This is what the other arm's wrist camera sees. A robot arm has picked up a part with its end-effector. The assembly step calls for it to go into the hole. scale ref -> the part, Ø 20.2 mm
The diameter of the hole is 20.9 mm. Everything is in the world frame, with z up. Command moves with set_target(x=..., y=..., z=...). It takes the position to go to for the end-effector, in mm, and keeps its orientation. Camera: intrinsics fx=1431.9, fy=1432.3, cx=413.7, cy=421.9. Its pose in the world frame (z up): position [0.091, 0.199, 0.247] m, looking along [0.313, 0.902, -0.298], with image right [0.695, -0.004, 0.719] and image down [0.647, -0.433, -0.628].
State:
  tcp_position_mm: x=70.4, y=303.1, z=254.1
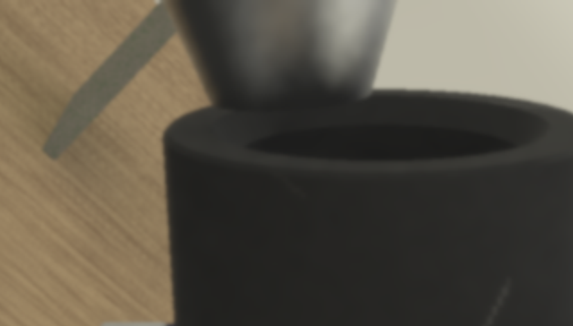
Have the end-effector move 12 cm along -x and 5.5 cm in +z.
set_target(x=-49.6, y=303.1, z=309.1)
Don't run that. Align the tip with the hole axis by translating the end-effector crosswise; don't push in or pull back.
set_target(x=74.9, y=304.0, z=258.7)
